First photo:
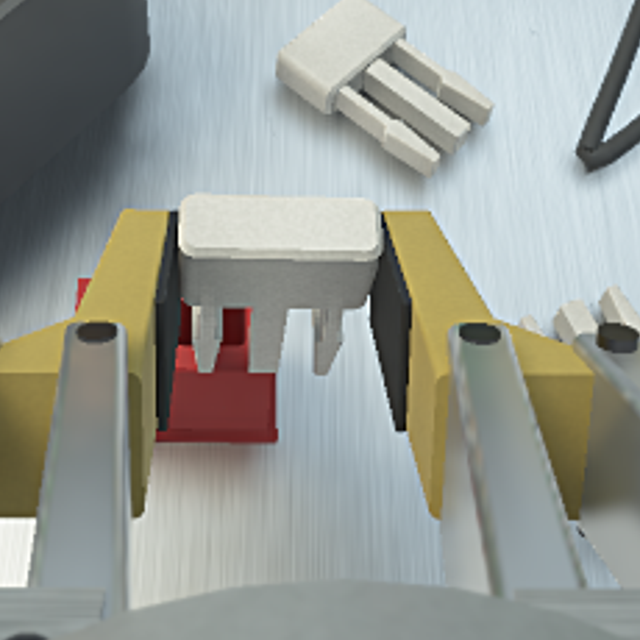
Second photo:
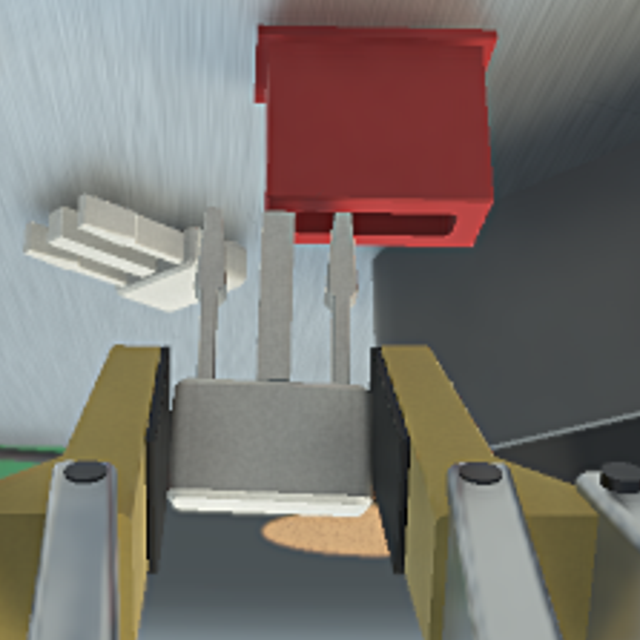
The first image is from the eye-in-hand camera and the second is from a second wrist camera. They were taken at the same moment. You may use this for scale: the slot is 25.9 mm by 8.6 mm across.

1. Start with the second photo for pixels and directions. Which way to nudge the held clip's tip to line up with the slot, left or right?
Right
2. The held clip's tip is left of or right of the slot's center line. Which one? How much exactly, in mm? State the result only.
Left, 15.1 mm
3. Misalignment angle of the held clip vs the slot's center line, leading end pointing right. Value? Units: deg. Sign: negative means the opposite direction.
+1
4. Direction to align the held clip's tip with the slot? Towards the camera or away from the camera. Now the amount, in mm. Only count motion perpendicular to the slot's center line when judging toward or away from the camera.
Away, 8.2 mm
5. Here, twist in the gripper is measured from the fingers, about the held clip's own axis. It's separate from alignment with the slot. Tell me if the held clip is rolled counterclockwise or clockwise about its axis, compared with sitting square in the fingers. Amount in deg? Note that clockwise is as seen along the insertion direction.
0°
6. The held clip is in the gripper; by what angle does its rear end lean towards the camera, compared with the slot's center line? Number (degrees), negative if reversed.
0
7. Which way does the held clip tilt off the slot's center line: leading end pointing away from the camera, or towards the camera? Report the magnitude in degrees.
0°
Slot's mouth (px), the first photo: (173, 322)
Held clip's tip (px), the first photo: (263, 354)
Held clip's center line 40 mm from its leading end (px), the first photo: (279, 238)
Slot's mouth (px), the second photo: (374, 224)
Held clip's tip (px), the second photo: (278, 220)
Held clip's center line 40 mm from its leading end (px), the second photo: (269, 476)
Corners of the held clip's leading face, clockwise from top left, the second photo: (206, 207), (351, 212), (347, 232), (207, 226)
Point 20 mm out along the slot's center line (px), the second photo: (377, 342)
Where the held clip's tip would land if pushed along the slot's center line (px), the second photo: (278, 203)
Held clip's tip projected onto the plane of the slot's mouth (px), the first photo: (262, 360)
